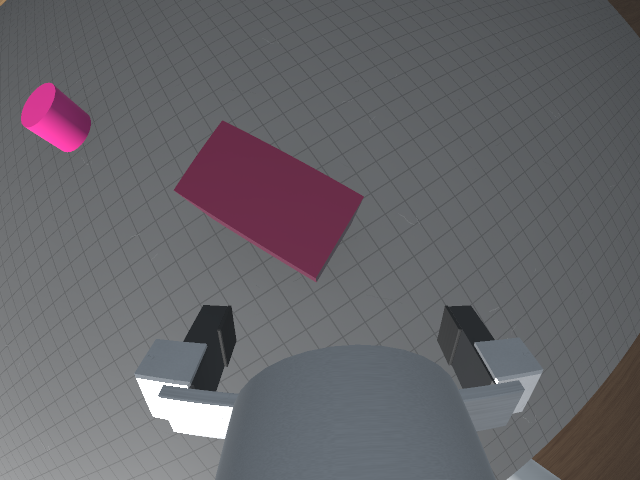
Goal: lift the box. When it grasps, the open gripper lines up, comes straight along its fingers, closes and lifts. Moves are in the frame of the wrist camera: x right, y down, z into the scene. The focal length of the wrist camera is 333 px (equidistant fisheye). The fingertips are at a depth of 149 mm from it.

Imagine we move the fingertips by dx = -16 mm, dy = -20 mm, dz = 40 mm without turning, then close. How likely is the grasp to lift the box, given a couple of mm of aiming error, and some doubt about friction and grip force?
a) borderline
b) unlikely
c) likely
b

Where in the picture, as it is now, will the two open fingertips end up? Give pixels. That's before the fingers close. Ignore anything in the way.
(223, 272) and (391, 274)

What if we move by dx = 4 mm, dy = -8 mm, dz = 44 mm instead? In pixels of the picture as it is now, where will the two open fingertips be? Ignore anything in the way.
(259, 292) and (422, 293)

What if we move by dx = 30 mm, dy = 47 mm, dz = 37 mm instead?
(303, 384) and (459, 377)

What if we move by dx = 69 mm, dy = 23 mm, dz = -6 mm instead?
(383, 375) and (552, 355)
